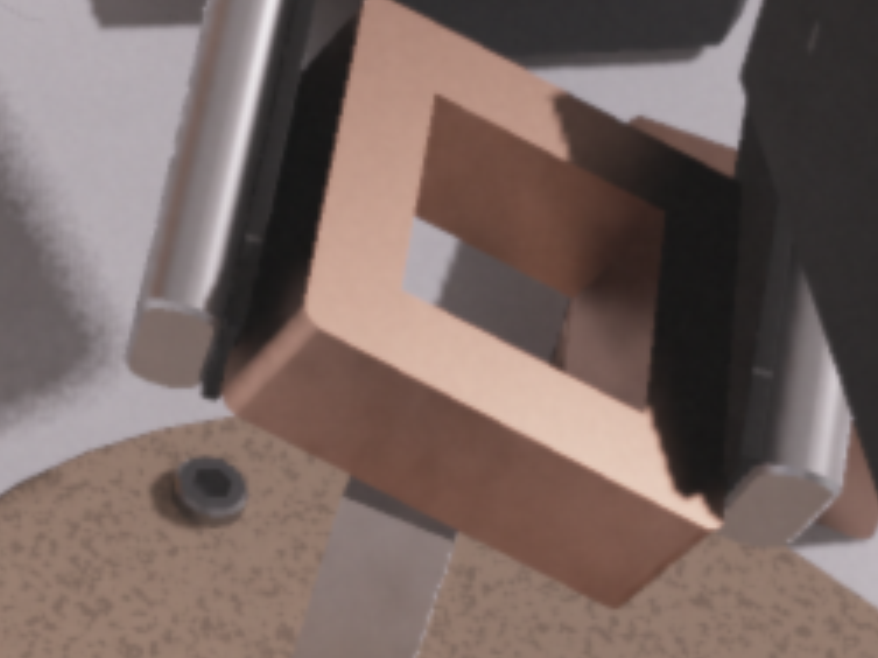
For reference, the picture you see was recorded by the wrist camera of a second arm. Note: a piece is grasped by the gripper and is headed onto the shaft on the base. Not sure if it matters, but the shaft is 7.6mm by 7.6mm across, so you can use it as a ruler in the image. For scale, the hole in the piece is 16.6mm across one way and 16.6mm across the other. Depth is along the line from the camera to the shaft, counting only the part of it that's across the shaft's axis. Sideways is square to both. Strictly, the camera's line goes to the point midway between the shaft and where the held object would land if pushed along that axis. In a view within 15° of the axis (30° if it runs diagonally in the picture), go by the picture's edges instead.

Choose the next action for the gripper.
Tilt the piece's rear end 19° left, pivoting on its bottom. Twist it 9° clockwise, as seen from its rear end. Then slide it straight on.
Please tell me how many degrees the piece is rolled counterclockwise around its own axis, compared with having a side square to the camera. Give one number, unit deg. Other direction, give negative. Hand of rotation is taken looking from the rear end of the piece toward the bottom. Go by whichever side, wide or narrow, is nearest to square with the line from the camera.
+26
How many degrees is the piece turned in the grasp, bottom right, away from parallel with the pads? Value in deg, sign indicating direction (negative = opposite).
-19
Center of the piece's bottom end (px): (446,337)
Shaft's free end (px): (413,478)
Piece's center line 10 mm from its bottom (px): (529,256)
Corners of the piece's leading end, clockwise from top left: (285,80), (657,272), (622,619), (215,408)
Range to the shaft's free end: 25.3 cm
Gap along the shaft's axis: 13.8 mm
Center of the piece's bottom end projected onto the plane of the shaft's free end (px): (401,477)
